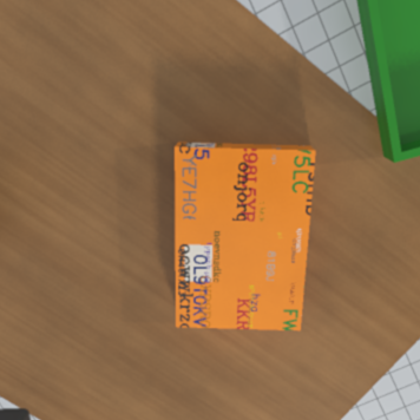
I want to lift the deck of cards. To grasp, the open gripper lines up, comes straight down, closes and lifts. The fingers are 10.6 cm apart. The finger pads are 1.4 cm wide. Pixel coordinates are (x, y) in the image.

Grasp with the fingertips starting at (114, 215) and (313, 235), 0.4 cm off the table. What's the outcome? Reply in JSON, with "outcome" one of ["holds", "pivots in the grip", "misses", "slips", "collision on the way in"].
{"outcome": "holds"}
